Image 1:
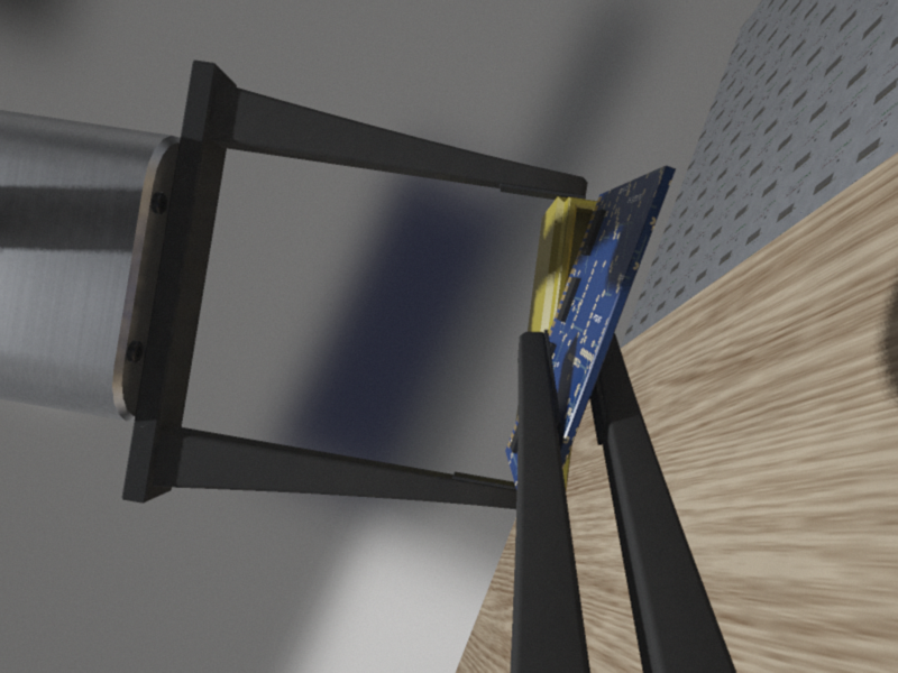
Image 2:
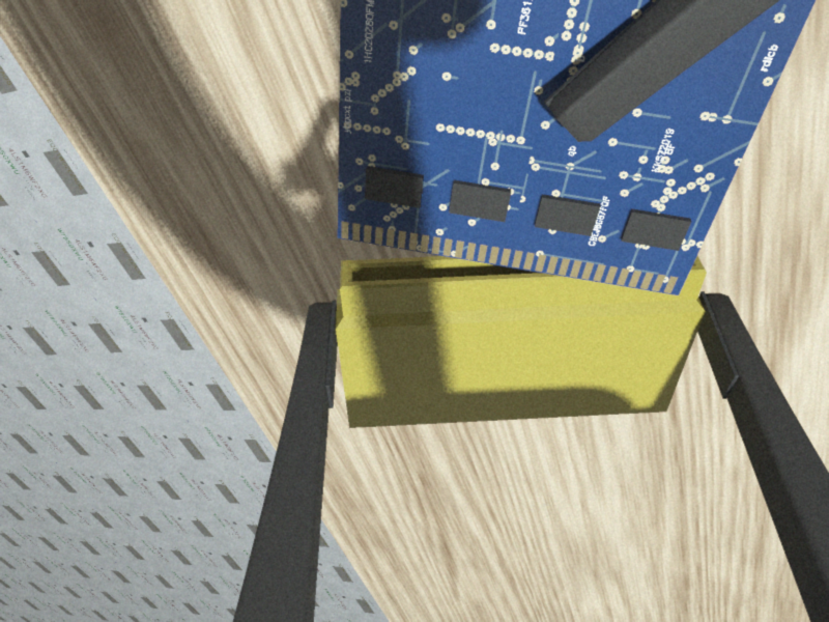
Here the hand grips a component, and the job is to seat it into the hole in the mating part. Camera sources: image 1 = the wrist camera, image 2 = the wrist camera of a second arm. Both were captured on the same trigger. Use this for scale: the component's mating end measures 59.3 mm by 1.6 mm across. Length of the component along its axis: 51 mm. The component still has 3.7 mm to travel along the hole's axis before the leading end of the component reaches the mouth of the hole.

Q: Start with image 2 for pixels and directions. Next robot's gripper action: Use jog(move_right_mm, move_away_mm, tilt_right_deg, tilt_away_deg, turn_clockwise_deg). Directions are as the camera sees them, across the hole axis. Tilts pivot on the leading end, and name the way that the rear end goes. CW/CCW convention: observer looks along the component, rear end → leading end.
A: jog(2.7, 4.6, -6, -2, -12)
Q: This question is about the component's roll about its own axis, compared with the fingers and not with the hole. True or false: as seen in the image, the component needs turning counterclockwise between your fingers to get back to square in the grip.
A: True
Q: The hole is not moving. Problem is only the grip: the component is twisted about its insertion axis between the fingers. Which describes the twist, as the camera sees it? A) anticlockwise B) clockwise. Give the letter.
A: B
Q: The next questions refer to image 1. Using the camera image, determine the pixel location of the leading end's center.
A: (554, 325)
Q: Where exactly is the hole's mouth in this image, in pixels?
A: (567, 344)
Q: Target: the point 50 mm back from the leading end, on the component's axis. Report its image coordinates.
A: (599, 353)
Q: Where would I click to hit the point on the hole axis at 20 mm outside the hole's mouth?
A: (583, 345)
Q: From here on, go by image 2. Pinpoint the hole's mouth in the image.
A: (521, 264)
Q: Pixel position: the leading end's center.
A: (505, 264)
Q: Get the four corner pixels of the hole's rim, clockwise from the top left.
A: (351, 265), (685, 250), (692, 263), (351, 279)
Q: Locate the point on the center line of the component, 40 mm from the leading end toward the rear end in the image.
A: (557, 36)
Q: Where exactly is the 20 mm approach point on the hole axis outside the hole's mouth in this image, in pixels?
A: (532, 170)
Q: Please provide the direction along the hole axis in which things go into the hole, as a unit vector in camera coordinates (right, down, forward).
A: [0.02, 0.71, 0.70]
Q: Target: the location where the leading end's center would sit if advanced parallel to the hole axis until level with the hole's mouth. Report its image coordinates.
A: (504, 280)
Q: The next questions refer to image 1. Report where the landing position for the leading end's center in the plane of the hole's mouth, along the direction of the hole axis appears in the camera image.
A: (552, 326)
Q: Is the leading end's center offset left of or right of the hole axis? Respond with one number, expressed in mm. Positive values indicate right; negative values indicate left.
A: -3.4
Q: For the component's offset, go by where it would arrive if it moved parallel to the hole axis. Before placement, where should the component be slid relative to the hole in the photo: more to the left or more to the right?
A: It should be slid more to the right.
